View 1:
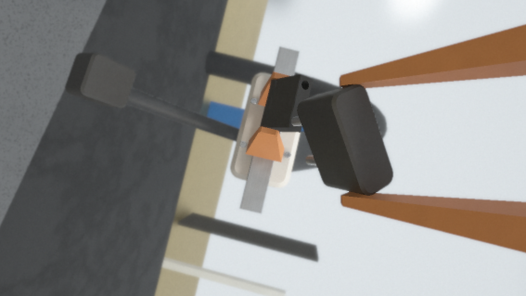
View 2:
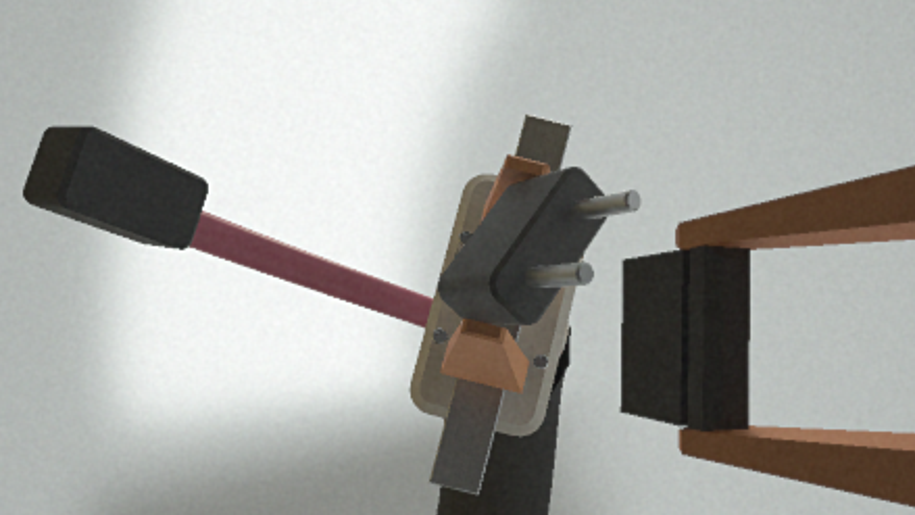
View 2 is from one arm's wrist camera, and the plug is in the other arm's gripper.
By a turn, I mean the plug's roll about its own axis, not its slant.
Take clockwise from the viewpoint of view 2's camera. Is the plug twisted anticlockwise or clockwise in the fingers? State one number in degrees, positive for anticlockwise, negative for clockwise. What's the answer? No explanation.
-22
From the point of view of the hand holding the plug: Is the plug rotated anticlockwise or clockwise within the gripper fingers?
anticlockwise
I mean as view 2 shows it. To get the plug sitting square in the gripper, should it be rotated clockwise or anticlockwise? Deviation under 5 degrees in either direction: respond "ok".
anticlockwise
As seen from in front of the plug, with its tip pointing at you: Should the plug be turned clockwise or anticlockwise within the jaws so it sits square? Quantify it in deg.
anticlockwise, 22 degrees
